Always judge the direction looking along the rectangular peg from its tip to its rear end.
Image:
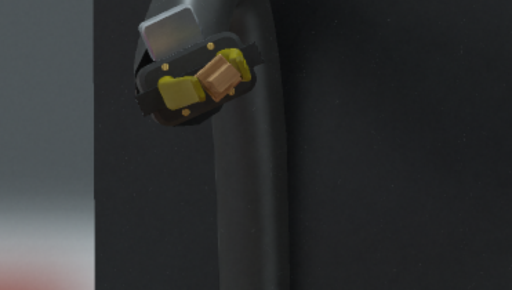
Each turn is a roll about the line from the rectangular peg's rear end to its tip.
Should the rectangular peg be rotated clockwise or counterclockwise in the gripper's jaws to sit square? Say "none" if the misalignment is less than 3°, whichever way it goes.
Clockwise

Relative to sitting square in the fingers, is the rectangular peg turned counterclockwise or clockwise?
Counterclockwise
